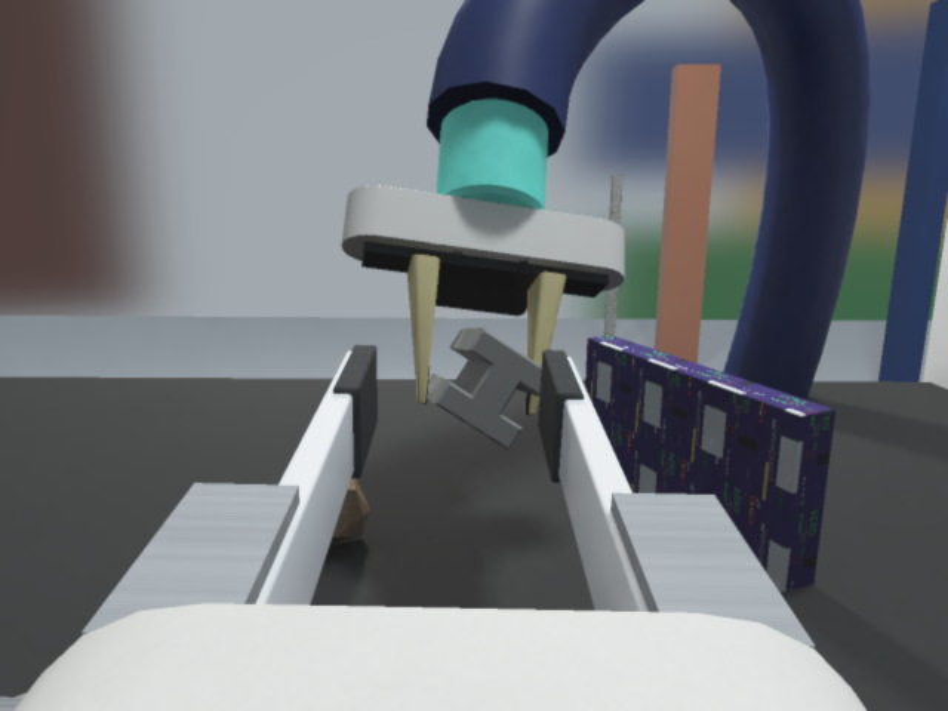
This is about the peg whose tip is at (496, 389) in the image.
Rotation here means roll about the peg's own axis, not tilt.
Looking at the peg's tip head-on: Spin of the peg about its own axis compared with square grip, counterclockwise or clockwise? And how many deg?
26° clockwise
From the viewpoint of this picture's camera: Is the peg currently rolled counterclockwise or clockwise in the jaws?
clockwise
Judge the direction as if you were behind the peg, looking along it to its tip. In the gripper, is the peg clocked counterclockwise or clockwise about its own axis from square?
counterclockwise
